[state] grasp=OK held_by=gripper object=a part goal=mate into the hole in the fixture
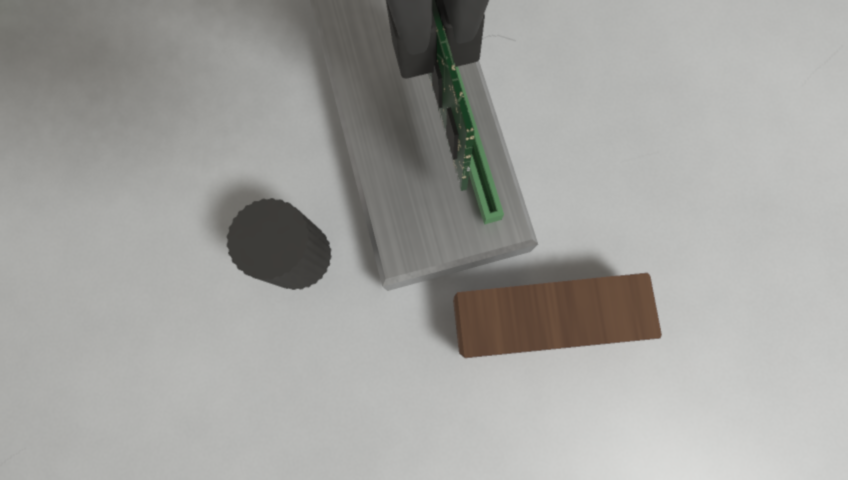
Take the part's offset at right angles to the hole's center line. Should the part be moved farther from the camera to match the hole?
No

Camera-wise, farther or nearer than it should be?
Farther

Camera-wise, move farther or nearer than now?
Nearer

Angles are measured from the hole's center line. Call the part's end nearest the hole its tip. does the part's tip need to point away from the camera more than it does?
yes

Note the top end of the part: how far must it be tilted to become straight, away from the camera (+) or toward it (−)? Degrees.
-3.1°

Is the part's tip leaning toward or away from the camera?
It's leaning toward the camera.

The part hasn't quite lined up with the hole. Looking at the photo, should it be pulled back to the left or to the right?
It should be pulled back to the right.

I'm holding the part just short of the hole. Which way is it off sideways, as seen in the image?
Left.

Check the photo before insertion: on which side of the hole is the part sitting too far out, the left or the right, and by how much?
The left, 8 mm
